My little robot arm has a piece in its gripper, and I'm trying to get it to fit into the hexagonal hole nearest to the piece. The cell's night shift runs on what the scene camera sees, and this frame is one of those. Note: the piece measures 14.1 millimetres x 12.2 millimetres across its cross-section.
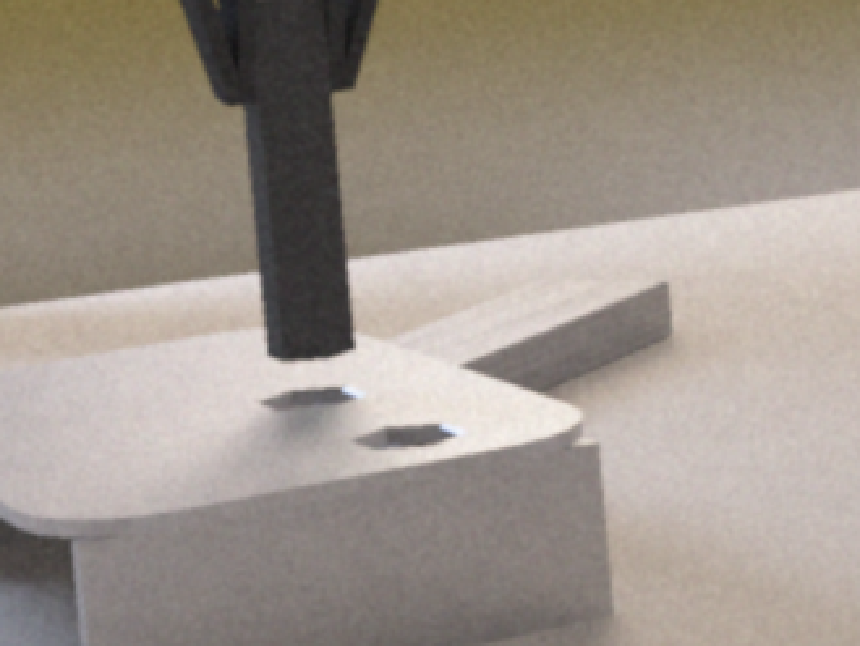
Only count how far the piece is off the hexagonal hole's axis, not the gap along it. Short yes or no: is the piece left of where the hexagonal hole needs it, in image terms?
No

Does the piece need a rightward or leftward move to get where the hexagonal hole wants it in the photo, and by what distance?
Leftward, 0.6 mm

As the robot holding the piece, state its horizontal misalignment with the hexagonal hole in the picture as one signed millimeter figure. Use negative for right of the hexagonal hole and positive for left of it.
-0.6 mm
